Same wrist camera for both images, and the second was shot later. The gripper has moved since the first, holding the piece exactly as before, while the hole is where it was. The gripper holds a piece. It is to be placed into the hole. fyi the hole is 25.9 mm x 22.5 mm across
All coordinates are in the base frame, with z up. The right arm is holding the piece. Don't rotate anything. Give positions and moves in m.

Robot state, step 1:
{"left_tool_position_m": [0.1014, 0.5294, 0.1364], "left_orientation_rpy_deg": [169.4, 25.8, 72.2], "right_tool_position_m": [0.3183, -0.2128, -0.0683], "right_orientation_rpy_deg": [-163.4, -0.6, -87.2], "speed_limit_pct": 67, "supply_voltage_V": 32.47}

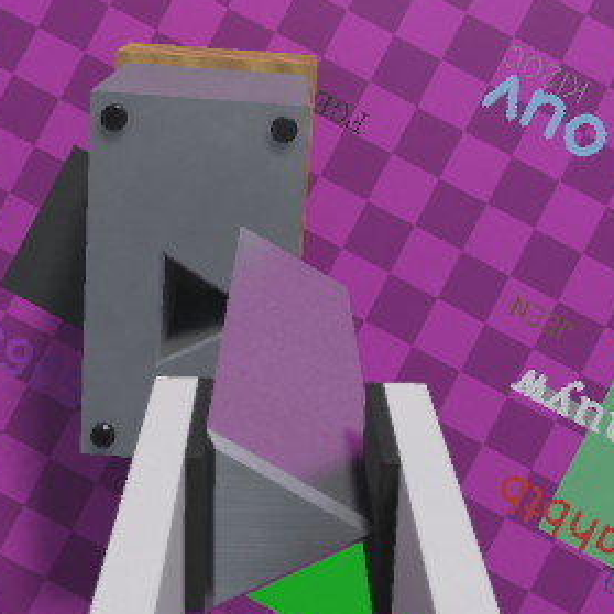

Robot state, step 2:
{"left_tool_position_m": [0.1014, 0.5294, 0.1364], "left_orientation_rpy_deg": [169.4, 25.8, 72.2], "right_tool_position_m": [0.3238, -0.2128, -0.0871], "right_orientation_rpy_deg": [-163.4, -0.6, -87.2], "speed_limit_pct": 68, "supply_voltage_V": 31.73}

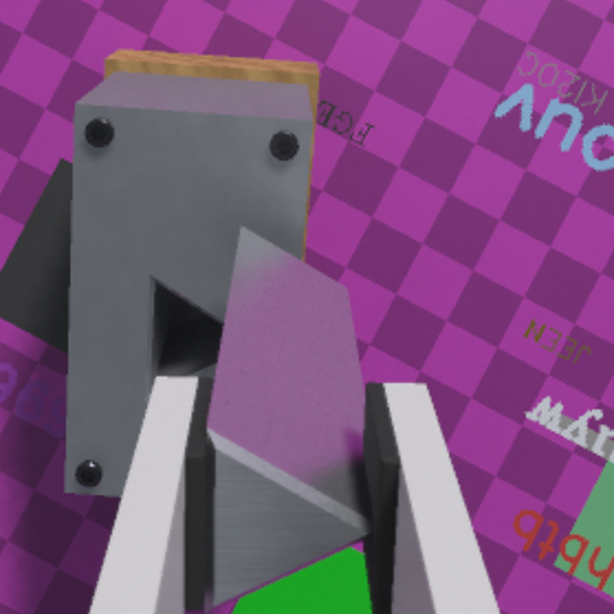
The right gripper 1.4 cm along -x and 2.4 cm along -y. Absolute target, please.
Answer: [0.3098, -0.2368, -0.0871]

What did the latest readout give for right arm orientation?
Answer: [-163.4, -0.6, -87.2]
